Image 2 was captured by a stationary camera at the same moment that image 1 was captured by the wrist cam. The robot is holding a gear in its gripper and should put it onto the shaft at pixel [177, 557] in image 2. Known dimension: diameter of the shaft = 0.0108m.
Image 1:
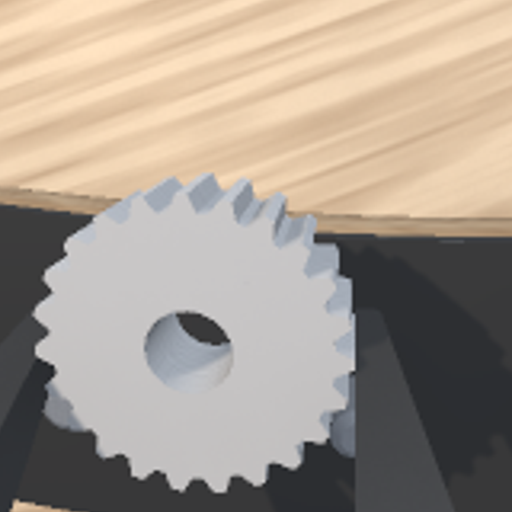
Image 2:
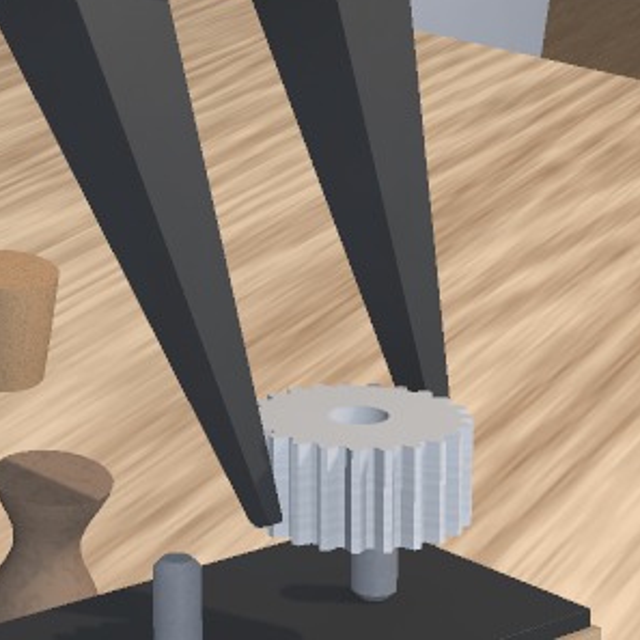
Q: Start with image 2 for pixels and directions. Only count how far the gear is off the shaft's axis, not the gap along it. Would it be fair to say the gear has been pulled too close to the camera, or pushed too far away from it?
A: pulled

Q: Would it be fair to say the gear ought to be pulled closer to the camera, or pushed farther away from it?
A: pushed
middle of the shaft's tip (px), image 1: (357, 439)
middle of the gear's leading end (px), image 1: (212, 309)
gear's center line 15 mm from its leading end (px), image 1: (197, 337)
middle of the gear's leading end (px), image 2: (357, 512)
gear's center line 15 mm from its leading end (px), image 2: (358, 446)
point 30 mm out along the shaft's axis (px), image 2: (175, 427)
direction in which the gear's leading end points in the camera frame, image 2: [0.02, 0.99, 0.17]
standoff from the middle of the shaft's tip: 13.3 mm
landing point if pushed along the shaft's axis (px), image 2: (357, 571)
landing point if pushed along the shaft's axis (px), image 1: (224, 288)

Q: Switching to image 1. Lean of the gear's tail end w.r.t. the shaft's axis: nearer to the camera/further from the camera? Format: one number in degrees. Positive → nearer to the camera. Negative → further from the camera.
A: 0.0

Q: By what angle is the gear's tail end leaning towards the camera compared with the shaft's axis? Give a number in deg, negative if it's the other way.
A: 0.0
